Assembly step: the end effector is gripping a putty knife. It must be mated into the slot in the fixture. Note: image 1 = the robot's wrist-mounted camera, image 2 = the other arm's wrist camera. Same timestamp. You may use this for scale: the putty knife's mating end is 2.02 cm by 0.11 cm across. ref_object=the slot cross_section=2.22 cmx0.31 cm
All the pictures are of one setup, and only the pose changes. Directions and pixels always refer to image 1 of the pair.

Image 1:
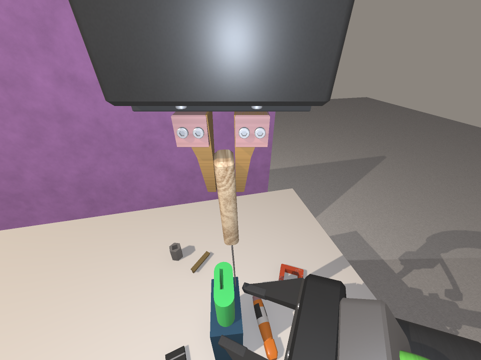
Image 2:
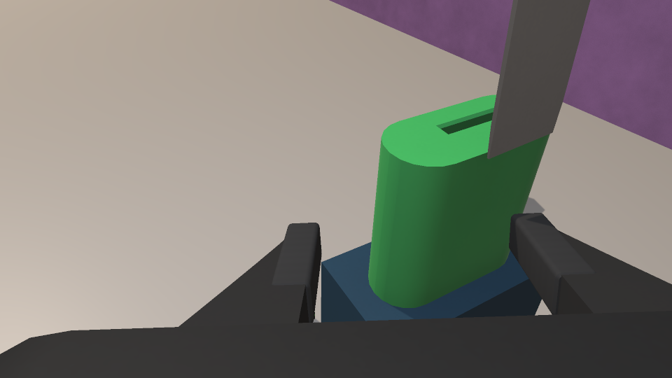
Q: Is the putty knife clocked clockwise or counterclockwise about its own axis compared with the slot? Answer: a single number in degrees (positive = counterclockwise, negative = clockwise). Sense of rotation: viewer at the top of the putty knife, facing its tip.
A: -1
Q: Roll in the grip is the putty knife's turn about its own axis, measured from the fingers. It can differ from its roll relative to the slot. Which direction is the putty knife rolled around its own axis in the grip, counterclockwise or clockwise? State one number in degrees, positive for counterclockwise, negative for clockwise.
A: 5
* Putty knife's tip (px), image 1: (235, 277)
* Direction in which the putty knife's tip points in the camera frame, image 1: [0.03, 0.79, 0.61]
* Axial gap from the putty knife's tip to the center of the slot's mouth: 0.7 mm

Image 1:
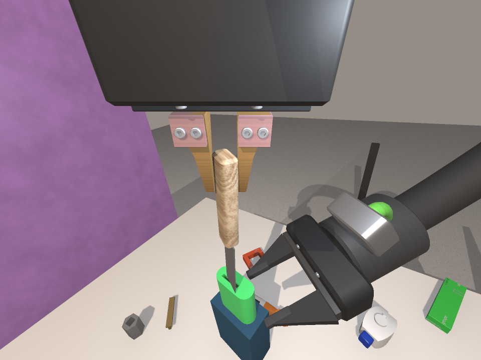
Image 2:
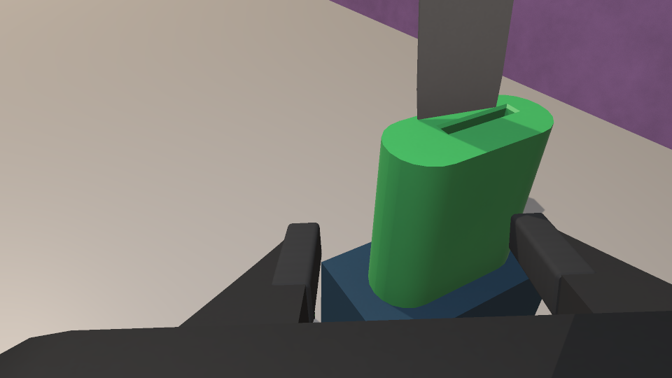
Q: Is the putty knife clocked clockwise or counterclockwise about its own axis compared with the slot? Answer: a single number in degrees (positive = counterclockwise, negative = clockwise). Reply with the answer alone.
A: -21
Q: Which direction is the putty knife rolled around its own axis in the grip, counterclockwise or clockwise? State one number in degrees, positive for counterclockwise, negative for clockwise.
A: 27
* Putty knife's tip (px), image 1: (231, 284)
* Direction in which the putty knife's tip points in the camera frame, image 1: [0.00, 0.83, 0.56]
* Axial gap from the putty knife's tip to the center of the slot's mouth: 1.3 mm

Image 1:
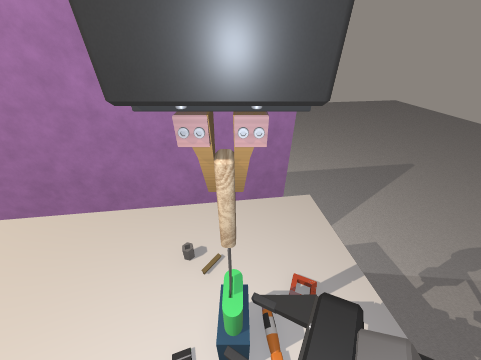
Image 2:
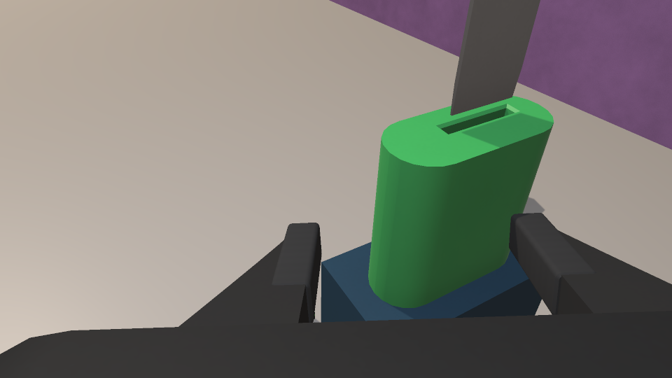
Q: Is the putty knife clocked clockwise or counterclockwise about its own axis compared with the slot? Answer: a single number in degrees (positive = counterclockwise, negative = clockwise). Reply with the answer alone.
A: 0
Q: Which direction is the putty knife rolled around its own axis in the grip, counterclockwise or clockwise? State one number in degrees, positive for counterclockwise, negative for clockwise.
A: 0
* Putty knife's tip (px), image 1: (231, 284)
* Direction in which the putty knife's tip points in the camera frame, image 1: [0.00, 0.83, 0.56]
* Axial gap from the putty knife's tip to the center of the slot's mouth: 3.4 mm
